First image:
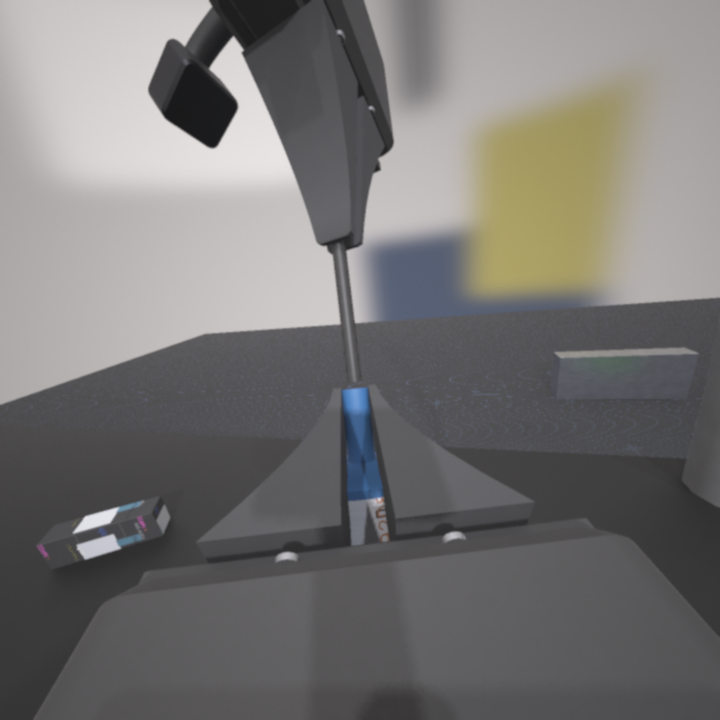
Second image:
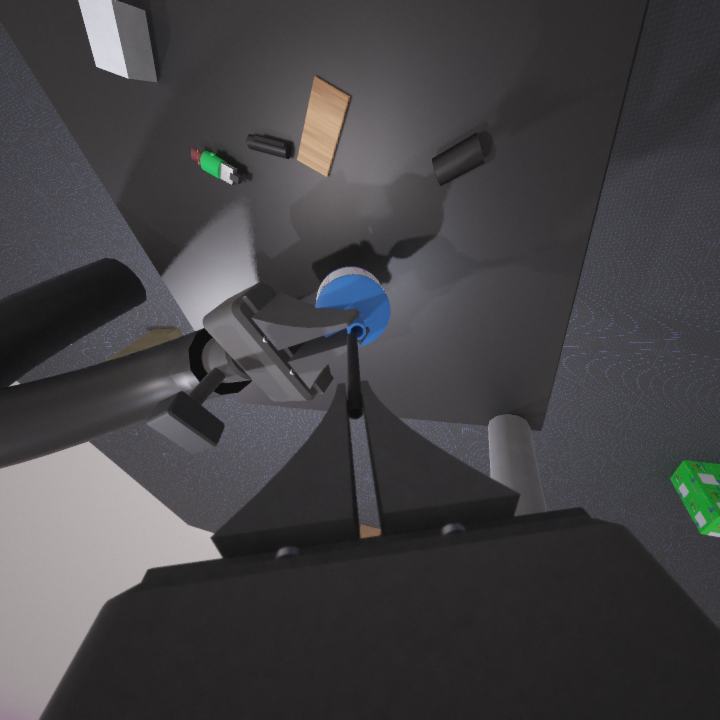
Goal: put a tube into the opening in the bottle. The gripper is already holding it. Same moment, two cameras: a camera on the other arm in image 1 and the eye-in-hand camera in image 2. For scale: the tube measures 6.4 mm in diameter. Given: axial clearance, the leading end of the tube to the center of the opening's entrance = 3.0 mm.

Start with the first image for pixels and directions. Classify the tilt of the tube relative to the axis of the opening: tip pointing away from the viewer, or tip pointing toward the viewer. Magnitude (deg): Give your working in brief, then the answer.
Tip at [354, 381]
50 mm back along its center line: [341, 269]
If it were straight, that would be at [343, 271]
The difference has a component of 2.2 px toward the viewer
At about 0.93 px/mm, that's 2.2 / 0.93 = 2.4 mm
Its back end leans asin(2.4 / 50) = 3° that way, so its tip points away from the viewer
Answer: Away, 3 degrees
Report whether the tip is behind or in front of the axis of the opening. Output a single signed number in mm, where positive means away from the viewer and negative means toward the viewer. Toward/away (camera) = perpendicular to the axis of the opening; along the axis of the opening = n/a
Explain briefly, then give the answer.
The first image: tip at [354, 381], opening at [354, 388]
The second image: tip at [352, 337], opening at [356, 331]
Let g be the gap along the axis, d the offset away from the first image's camera, and s the offset to the right in the first image
s ≈ 0.3 mm
In the first image it looks 3.0 mm out along the axis: 1.0 g = 3.0
In the second image it looks -3.7 mm across the axis (right is positive): 0.94 d + 0.33 s = -3.7
Solving: g = 3.0 mm, d = -4.0 mm
Answer: -4.0
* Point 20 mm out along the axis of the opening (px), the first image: [350, 344]
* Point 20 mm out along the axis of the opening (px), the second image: [359, 345]
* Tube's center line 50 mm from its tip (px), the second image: [353, 380]
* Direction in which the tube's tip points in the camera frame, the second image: [-0.04, -0.49, 0.87]
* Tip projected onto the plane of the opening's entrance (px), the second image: [351, 335]
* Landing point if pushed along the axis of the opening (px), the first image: [355, 388]
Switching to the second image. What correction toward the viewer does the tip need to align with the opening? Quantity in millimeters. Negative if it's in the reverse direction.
1.7
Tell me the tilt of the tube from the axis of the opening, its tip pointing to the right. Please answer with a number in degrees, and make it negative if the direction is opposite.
3
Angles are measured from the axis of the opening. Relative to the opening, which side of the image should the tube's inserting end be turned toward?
Left
